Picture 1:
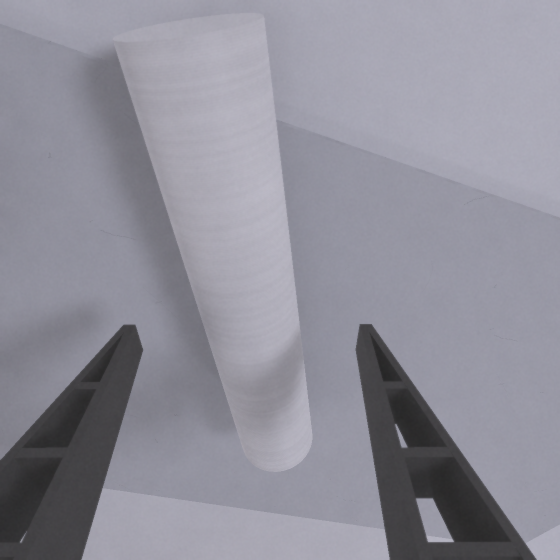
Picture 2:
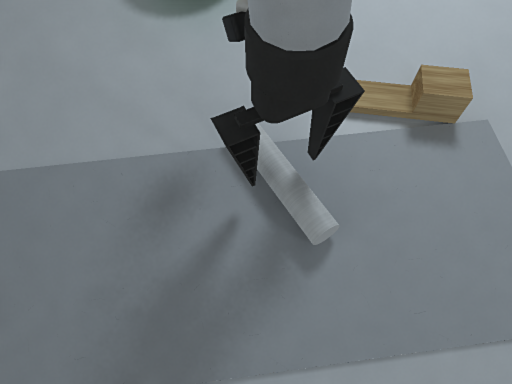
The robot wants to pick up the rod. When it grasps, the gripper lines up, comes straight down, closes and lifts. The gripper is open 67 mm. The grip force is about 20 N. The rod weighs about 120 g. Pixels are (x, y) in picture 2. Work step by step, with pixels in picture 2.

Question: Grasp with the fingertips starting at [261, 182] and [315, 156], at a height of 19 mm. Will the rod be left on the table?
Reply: Way in: clear.
The fingers overlap it by 13 mm from their tips.
Width at the pads: 30 mm
Once gripped, the pads press on it about 10° from head-on.
Weight: about 120 g
Center of mass: [280, 175], 1 mm horizontally from the middle of where it's gripped
The pads can hold that.
Answer: No.
